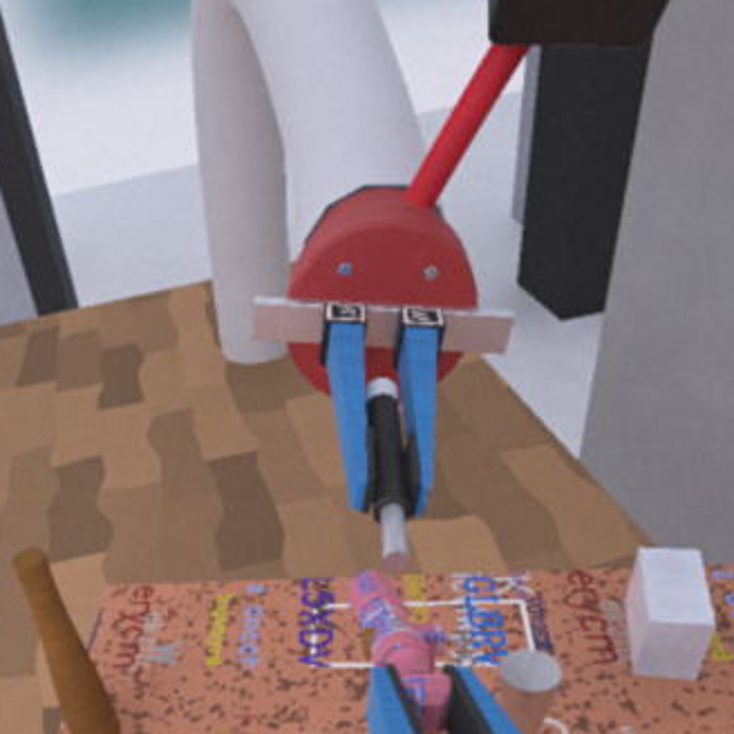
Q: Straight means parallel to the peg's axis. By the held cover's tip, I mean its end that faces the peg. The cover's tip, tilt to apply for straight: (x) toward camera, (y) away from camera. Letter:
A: x

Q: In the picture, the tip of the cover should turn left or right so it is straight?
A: right

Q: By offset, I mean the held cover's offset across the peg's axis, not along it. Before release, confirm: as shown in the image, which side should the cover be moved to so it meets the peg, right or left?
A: Right

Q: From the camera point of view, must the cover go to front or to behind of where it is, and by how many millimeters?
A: To front, 7.1 mm

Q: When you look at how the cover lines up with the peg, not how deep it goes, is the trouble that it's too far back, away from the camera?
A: Yes

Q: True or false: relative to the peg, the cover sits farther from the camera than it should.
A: True
